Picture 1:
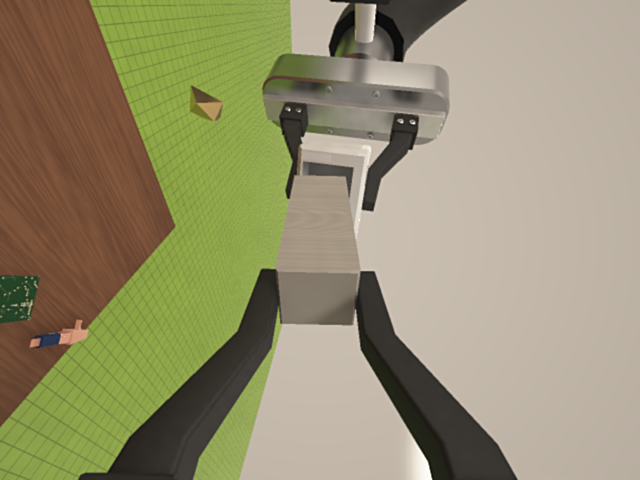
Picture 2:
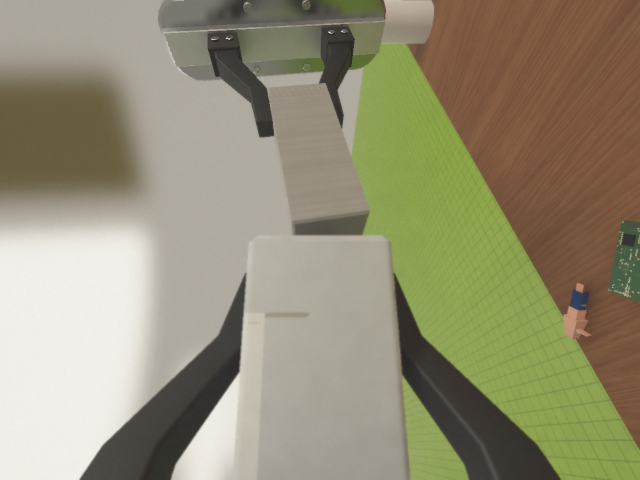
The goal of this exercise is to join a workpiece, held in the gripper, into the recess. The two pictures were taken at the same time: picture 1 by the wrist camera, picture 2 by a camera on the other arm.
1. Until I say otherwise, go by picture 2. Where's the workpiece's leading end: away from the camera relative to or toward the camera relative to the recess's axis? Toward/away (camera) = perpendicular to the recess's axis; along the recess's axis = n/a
away
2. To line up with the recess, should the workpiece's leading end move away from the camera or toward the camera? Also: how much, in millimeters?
3.7 mm toward
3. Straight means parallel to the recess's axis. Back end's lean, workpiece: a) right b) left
b
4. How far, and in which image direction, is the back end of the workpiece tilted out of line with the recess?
11.2° to the left
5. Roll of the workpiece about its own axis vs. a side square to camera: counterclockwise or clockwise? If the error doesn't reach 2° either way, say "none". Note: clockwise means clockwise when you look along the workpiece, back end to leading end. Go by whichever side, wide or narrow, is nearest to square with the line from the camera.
counterclockwise
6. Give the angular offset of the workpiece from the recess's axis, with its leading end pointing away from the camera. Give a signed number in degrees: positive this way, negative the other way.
-12.8
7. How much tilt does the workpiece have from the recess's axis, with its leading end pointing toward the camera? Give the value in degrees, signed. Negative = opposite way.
+12.8
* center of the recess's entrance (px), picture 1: (325, 189)
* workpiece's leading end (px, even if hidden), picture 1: (319, 198)
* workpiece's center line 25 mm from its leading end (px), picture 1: (319, 221)
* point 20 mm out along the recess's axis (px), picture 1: (319, 197)
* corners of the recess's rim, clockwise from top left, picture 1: (302, 161), (353, 167), (346, 217), (299, 210)
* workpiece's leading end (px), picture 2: (329, 238)
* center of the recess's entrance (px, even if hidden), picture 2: (325, 253)
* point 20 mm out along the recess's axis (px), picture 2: (324, 202)
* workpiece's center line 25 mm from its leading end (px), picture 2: (317, 187)
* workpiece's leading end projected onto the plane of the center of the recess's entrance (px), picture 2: (329, 255)
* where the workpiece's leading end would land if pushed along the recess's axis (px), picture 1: (321, 195)
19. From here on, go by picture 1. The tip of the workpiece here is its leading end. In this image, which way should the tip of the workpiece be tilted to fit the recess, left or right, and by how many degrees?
Right, 9.4 degrees
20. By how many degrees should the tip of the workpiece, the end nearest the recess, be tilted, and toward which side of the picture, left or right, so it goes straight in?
9.4° to the right
